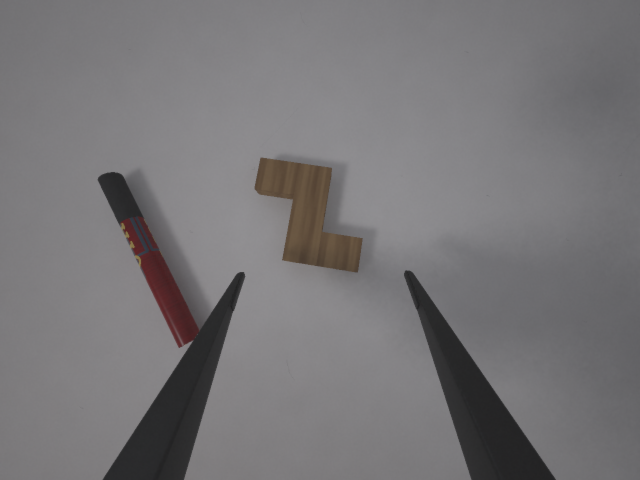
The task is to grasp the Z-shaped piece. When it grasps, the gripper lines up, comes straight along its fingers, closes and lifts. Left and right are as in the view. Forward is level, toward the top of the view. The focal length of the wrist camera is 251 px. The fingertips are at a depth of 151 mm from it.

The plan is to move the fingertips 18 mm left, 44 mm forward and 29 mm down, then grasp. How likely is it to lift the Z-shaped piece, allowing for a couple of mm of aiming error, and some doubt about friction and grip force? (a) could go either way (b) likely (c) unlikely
b

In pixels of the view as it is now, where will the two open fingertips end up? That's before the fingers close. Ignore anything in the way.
[235, 214] and [364, 212]

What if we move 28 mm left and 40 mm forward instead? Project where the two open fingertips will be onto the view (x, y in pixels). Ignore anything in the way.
[203, 210] and [356, 208]

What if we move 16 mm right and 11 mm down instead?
[274, 273] and [424, 272]

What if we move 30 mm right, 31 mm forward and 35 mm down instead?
[300, 231] and [428, 230]

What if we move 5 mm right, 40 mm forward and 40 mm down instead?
[268, 221] and [391, 220]
